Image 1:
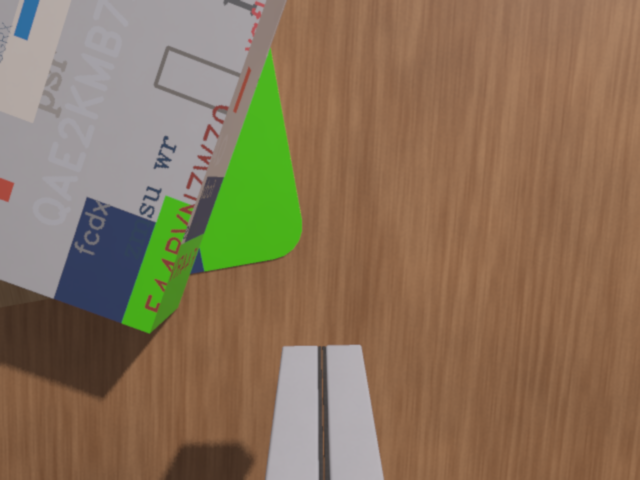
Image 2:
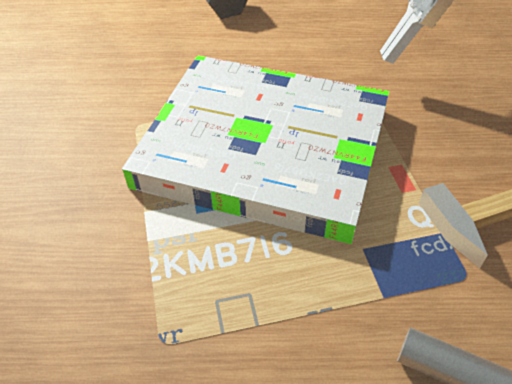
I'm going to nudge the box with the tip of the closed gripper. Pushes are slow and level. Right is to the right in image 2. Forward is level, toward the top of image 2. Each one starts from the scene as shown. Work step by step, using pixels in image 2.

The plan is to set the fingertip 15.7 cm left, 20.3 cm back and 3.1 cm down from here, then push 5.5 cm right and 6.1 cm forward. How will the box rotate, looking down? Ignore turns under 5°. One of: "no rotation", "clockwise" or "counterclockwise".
Center of mass: [264, 137]
Path: [239, 226] to [298, 174]
Looking along the push, its line passes 5.4 cm right of the center of mass.
Pushing on the right turns it counterclockwise.
Answer: counterclockwise

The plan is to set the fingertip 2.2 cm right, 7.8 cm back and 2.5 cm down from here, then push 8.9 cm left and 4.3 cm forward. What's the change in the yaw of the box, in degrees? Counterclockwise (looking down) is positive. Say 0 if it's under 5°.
Center of mass: [264, 137]
Path: [416, 122] to [325, 96]
Looking along the push, its line passes 8.6 cm right of the center of mass.
Pushing on the right turns it counterclockwise.
Answer: 20

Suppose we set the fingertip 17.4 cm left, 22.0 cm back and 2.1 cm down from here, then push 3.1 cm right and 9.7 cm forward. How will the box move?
Center of mass: [264, 137]
Path: [219, 234] to [256, 152]
The line of the push goes through the center of mass.
That leaves almost no lever to turn it.
Answer: It slides along with almost no turn.
